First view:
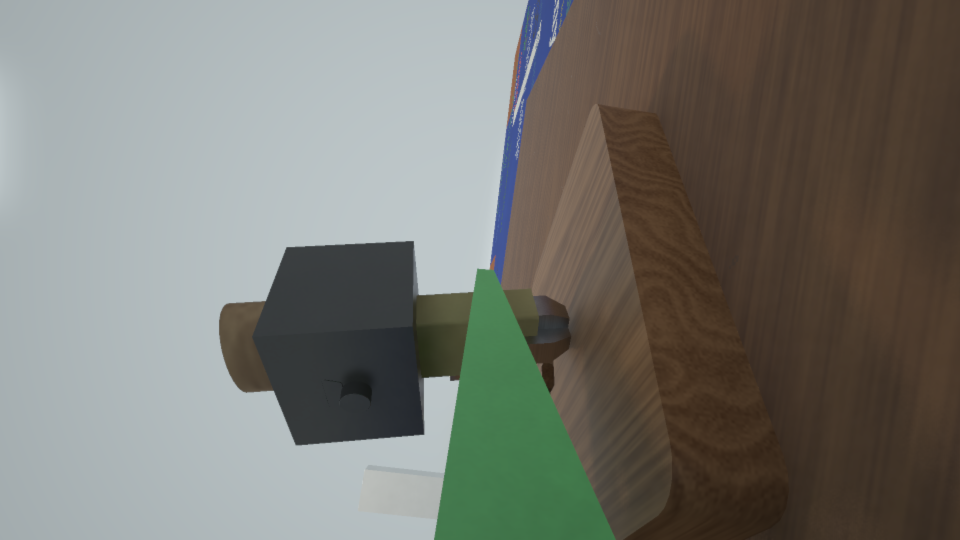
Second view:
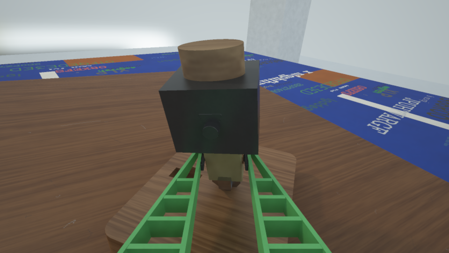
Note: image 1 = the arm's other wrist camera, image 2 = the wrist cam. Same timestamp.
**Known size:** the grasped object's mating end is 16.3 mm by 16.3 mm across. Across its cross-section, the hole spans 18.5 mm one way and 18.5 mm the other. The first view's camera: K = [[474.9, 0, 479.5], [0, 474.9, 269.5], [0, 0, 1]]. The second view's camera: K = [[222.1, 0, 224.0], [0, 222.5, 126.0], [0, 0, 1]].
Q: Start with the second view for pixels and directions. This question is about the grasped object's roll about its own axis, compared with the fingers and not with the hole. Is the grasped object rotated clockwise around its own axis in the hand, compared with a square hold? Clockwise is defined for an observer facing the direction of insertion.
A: yes
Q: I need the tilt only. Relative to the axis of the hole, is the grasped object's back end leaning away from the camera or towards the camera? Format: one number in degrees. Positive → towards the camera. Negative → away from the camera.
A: +6
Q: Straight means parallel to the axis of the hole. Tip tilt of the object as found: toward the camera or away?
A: As found, the tip is tilted 6° away from the camera.
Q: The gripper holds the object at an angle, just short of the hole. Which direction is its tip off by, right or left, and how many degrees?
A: Right, 9 degrees
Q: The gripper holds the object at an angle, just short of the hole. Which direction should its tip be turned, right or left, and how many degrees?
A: Left, 9 degrees
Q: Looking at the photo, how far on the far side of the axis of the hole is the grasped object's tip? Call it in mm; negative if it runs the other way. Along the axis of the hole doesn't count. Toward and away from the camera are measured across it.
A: -8.6
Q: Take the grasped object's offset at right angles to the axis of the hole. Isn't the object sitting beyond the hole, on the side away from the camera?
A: No
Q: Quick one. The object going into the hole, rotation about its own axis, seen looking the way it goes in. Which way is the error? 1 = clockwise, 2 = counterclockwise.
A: 2
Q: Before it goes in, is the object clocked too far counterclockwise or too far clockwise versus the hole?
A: counterclockwise
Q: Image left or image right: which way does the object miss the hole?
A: Image right
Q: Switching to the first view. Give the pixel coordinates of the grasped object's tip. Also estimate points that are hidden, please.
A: (564, 327)
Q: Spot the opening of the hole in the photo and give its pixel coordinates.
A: (546, 385)
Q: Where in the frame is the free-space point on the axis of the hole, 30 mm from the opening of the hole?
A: (444, 373)
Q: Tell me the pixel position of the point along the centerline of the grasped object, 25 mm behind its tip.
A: (466, 334)
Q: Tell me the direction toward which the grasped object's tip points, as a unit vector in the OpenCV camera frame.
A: [0.99, -0.06, 0.09]
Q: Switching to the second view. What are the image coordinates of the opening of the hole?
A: (185, 175)
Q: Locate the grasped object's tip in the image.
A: (227, 183)
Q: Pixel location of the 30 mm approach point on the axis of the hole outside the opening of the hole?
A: (184, 133)
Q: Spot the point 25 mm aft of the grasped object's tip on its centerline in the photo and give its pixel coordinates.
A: (223, 151)
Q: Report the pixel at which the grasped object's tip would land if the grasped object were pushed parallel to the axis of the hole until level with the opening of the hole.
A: (227, 185)
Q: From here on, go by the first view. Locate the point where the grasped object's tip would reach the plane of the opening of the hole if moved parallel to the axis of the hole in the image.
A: (570, 328)
